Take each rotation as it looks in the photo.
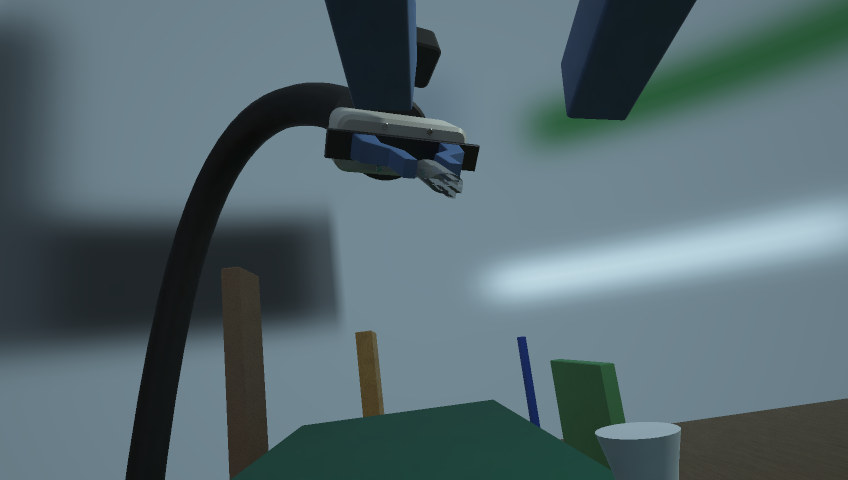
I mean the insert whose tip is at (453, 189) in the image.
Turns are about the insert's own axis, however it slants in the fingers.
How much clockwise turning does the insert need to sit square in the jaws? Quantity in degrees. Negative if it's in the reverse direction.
0.0
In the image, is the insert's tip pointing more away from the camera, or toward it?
toward
